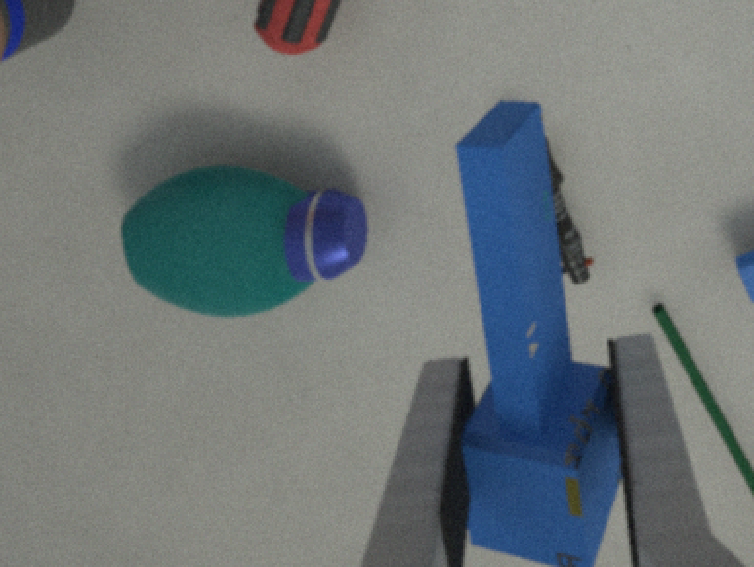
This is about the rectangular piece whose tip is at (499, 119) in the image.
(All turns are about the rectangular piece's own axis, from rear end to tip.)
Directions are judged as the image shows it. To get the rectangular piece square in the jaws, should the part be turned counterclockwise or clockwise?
Counterclockwise
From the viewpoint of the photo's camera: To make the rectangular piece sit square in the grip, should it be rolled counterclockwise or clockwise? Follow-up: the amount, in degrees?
Counterclockwise, 21 deg
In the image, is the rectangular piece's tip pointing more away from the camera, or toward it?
Toward
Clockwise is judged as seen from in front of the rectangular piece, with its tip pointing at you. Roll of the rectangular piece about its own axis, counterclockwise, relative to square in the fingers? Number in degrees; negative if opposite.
-21
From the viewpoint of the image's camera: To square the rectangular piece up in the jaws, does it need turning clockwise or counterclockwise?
Counterclockwise
